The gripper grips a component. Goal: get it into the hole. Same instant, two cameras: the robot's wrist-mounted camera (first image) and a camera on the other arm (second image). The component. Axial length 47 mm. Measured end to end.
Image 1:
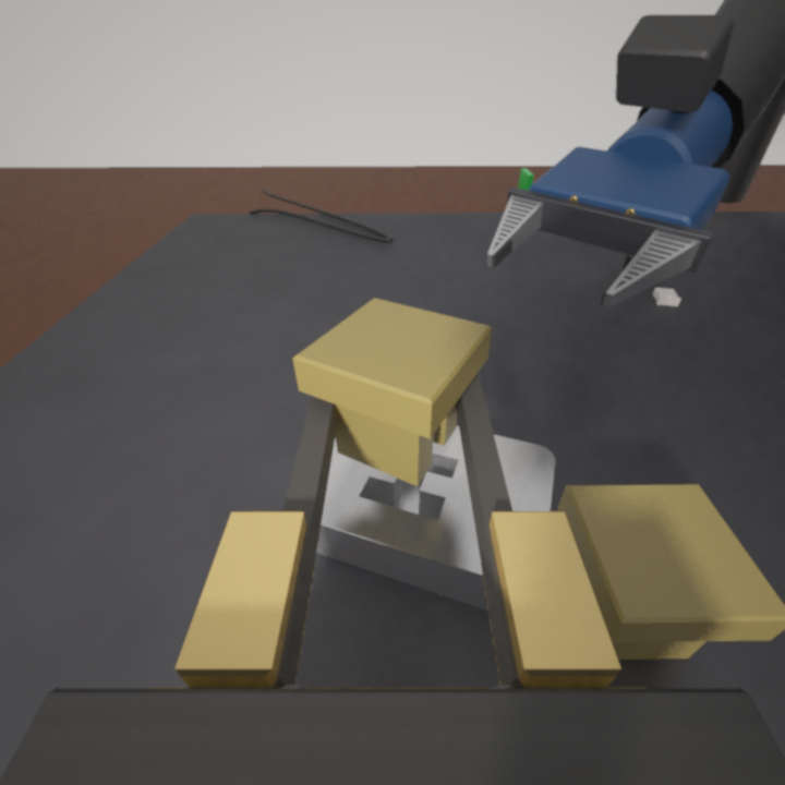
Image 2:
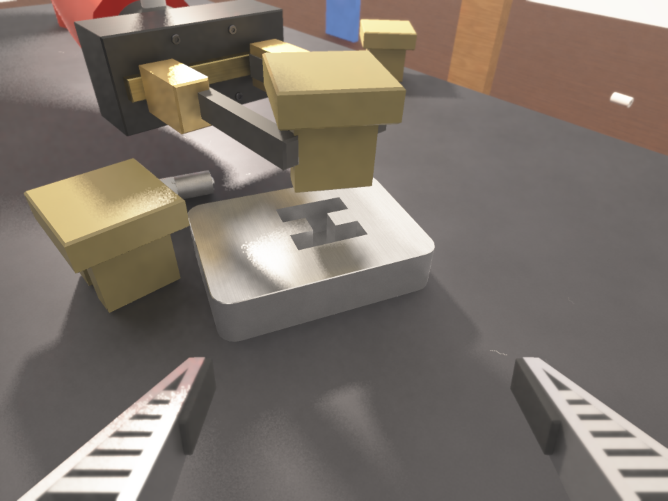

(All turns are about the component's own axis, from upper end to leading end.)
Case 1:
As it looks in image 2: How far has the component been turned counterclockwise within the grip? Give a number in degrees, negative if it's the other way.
-29
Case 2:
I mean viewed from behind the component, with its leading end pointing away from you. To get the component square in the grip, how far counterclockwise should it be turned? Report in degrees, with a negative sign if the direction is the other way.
29
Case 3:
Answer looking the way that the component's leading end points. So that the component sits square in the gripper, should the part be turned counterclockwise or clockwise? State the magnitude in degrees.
Counterclockwise, 29°
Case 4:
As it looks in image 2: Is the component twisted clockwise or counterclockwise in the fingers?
Clockwise
